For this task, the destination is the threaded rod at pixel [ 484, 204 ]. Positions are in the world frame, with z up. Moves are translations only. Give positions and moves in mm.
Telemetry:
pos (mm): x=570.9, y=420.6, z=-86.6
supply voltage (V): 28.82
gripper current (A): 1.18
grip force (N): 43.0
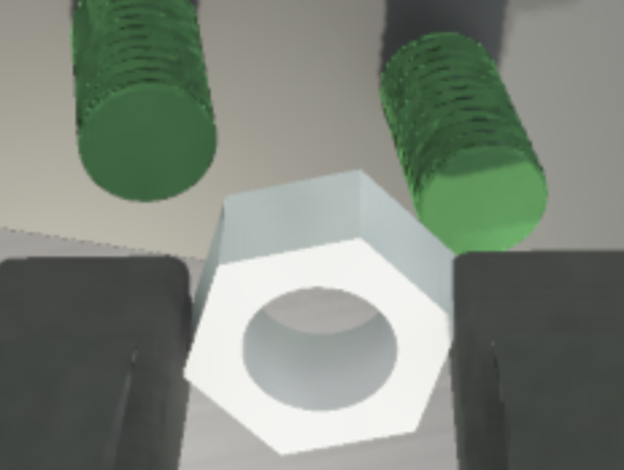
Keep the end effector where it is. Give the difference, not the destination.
x=0.0, y=0.0, z=0.0
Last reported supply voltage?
28.82 V
